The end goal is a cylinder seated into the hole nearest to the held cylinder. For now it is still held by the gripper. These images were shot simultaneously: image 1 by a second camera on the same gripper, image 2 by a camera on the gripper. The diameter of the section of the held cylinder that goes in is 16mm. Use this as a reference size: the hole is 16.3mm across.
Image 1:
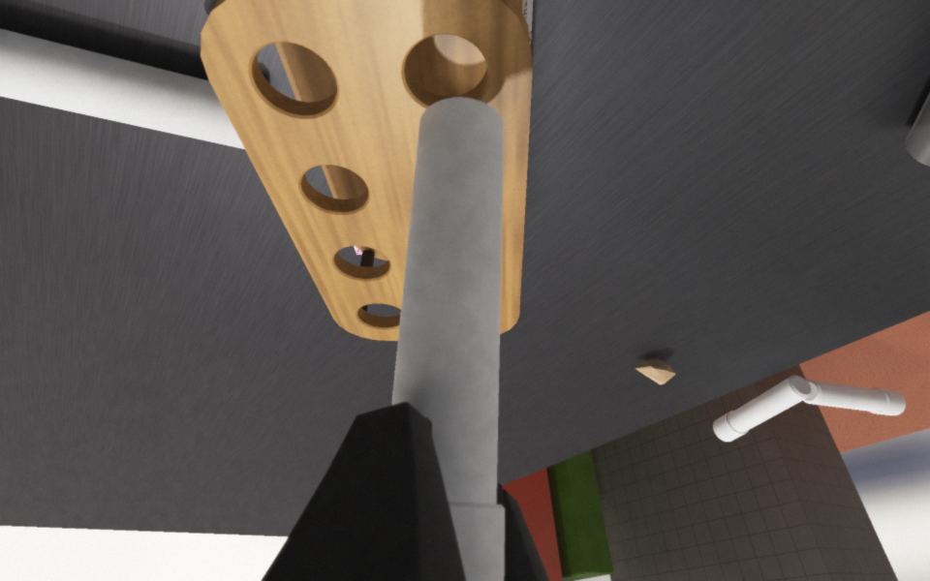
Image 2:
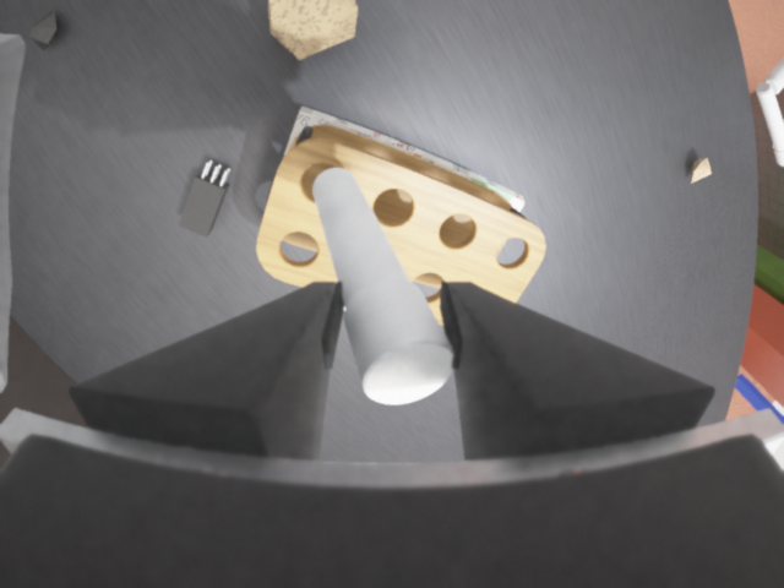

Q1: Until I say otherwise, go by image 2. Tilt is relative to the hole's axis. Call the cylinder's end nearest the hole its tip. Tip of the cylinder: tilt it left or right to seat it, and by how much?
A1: Right by 10°
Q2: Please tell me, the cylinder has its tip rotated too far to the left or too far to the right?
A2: Too far to the left.
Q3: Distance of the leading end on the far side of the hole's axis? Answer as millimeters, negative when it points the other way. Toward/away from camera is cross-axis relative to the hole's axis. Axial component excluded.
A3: -2
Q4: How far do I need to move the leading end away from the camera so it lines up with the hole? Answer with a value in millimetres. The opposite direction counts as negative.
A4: 2
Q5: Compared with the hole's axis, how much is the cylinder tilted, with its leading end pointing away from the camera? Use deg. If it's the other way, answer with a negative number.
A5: -5
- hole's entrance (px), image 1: (445, 76)
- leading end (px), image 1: (462, 121)
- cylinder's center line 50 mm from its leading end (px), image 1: (446, 379)
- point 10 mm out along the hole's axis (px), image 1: (444, 109)
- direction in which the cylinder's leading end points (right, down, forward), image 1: [0.04, -0.92, 0.39]
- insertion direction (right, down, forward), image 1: [0.01, -0.83, 0.56]
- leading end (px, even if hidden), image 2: (334, 186)
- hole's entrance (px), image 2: (321, 183)
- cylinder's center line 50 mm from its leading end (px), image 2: (366, 265)
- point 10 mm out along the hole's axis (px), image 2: (320, 192)
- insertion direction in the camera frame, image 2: [-0.13, -0.55, 0.82]
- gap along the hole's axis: 9 mm
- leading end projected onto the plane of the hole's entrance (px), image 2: (334, 180)
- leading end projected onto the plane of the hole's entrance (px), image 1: (462, 93)
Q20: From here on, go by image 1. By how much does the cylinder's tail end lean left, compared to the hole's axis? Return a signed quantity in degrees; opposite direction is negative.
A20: 1
